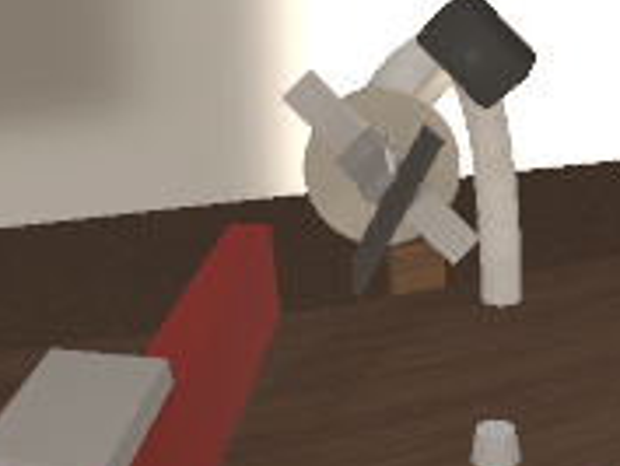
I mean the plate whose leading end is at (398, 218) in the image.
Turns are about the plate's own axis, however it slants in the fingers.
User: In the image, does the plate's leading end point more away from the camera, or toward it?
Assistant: toward
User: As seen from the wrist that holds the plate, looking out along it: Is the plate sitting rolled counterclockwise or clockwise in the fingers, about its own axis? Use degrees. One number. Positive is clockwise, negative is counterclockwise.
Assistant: 17
